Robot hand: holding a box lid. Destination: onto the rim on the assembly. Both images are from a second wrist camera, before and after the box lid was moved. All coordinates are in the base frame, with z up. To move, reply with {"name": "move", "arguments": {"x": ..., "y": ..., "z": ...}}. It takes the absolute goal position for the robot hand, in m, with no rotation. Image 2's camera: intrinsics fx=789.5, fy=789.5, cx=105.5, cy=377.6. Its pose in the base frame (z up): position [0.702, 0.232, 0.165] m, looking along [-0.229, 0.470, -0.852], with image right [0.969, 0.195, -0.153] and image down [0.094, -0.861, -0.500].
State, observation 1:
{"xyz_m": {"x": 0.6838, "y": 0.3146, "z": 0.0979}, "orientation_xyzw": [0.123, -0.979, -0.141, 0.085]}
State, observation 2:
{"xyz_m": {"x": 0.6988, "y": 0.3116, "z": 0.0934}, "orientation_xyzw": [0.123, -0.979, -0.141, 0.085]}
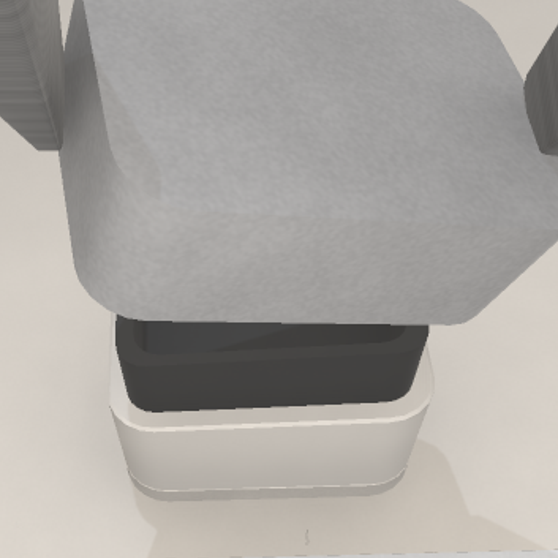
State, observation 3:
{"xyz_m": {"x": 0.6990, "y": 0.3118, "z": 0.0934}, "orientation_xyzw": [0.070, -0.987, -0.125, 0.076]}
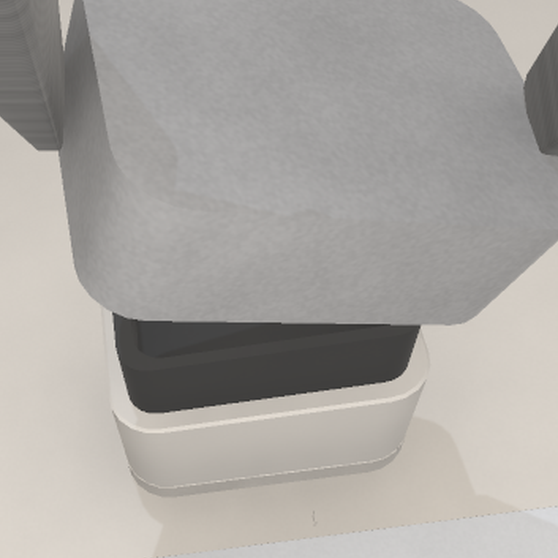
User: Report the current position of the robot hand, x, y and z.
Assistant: {"x": 0.6990, "y": 0.3118, "z": 0.0934}
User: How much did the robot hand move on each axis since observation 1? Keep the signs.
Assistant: {"x": 0.0152, "y": -0.0028, "z": -0.0045}
